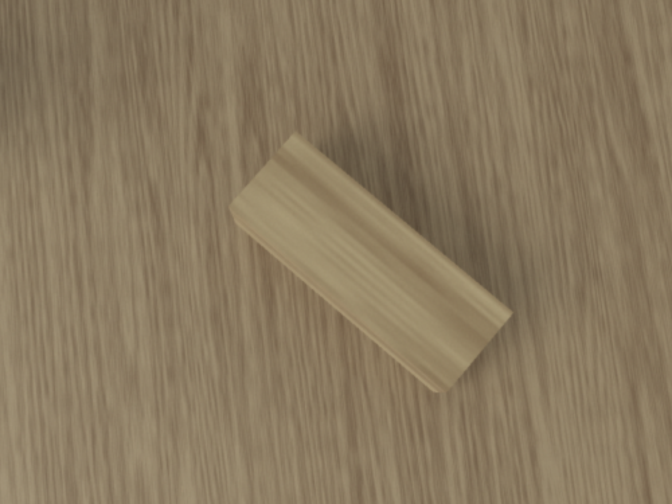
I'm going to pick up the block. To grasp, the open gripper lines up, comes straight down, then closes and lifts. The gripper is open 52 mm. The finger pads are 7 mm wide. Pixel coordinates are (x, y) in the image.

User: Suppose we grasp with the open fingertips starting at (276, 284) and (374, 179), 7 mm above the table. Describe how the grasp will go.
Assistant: It's held firmly, and lifts cleanly.
